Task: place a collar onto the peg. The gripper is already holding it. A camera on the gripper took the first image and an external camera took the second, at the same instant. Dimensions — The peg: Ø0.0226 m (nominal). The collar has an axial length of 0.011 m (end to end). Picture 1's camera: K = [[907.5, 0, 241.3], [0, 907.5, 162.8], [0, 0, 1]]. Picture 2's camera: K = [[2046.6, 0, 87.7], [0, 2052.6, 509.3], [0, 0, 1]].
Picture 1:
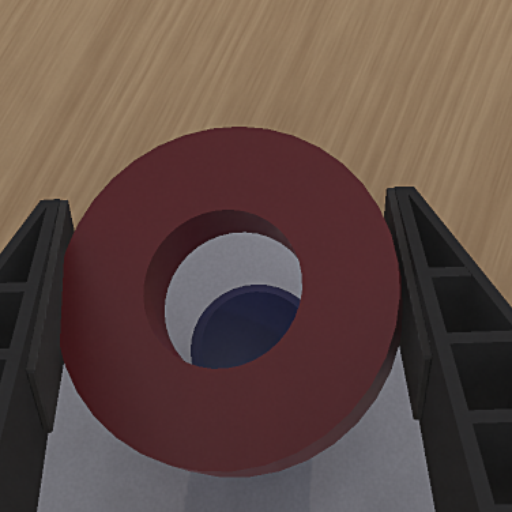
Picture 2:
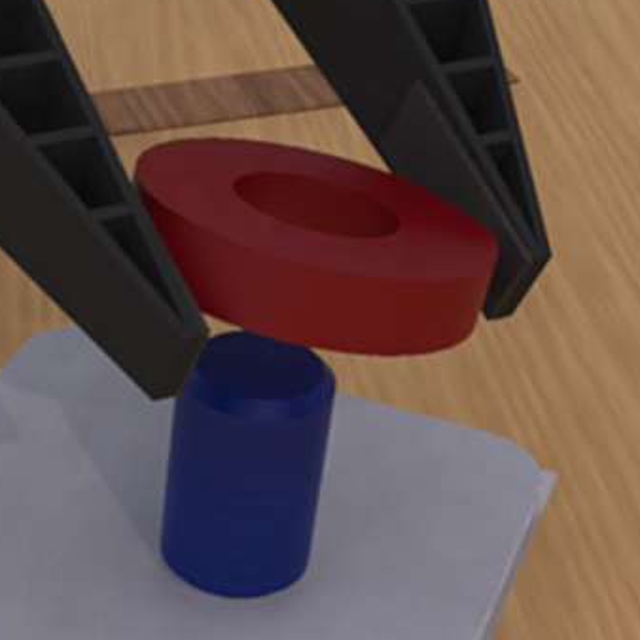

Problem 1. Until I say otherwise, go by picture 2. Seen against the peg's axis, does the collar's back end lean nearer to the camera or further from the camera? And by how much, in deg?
further, 10°
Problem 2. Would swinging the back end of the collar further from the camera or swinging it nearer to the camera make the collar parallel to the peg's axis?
nearer
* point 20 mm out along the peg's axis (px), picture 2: (274, 238)
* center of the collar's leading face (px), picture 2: (297, 277)
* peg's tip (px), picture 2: (258, 364)
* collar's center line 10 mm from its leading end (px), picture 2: (315, 208)
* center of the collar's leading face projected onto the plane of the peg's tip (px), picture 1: (239, 332)
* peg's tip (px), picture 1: (257, 345)
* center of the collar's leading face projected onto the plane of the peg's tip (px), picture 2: (284, 368)
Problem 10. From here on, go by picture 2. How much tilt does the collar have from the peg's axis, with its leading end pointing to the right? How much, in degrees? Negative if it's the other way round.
-7
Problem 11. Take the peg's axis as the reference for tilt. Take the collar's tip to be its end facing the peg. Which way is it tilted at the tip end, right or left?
left
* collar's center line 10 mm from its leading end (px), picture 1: (222, 287)
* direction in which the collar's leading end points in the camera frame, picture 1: [0.21, 0.38, 0.90]
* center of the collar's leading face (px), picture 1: (237, 304)
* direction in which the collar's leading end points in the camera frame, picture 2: [-0.20, 0.87, 0.45]
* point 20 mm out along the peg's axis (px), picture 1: (257, 307)
